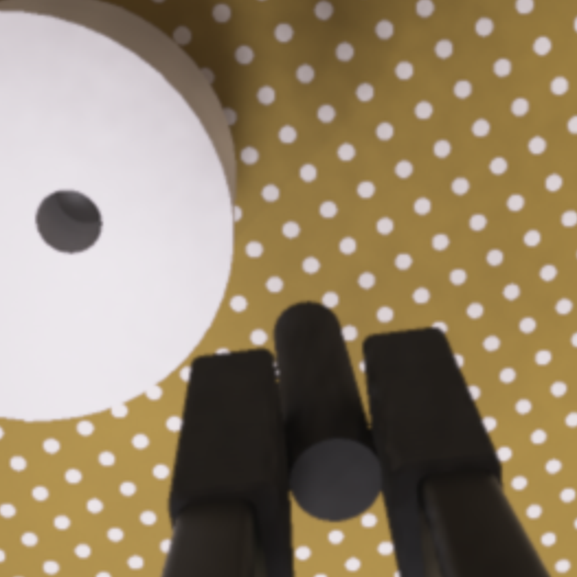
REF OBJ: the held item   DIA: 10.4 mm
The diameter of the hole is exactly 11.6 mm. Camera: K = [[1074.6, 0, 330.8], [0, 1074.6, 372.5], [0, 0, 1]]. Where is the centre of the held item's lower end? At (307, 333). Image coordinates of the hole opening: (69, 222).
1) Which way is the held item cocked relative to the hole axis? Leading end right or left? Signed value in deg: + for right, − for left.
-1
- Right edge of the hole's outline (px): (102, 229)
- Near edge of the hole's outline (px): (73, 190)
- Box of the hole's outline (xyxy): [35, 189, 102, 253]
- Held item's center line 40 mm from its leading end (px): (331, 452)
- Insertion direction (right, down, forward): [-0.07, -0.39, 0.92]
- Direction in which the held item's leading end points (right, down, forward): [-0.09, -0.38, 0.92]
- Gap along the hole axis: 34 mm
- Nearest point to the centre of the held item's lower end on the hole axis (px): (33, 281)
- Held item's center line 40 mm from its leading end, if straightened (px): (324, 453)
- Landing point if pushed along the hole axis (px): (298, 267)
